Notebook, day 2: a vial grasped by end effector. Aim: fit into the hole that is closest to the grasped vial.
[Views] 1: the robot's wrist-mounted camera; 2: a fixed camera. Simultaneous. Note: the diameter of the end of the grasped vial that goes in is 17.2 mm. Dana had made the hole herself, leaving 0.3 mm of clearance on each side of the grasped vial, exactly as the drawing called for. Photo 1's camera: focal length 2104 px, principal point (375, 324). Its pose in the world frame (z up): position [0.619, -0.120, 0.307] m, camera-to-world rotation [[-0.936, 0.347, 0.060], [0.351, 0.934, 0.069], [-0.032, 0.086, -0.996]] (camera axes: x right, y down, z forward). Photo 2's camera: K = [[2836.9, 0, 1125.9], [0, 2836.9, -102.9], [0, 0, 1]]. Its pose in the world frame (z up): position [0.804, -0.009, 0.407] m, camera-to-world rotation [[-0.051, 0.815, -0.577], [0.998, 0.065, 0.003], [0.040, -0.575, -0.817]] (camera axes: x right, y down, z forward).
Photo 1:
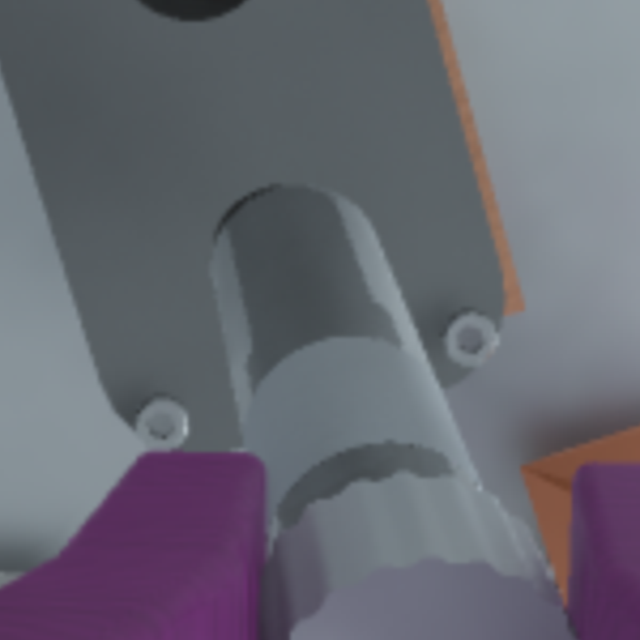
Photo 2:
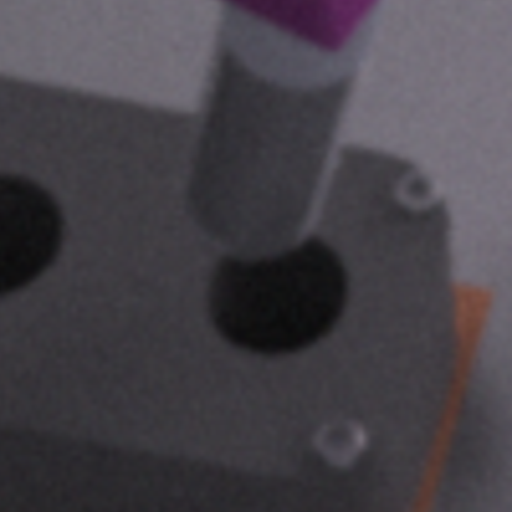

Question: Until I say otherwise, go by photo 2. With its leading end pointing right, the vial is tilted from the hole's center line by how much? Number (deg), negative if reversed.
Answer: -13

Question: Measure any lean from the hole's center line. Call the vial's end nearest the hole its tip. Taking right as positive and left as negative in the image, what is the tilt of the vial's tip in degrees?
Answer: -13°

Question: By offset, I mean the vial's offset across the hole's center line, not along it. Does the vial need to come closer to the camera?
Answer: Yes.

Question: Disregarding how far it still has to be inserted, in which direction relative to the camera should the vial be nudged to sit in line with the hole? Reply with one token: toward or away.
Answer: toward
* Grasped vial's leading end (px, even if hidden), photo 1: (295, 262)
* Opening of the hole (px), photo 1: (287, 263)
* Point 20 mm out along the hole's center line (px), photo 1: (280, 298)
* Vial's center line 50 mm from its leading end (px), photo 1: (359, 475)
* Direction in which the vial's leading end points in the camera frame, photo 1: [-0.14, -0.37, 0.92]
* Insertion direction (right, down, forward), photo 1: [0.00, -0.21, 0.98]
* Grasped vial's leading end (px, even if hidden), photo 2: (247, 202)
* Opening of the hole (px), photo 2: (277, 292)
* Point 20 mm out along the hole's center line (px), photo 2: (264, 220)
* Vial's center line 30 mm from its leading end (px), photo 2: (283, 76)
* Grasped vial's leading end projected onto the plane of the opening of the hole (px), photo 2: (260, 270)
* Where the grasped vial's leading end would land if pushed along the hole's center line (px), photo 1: (301, 231)
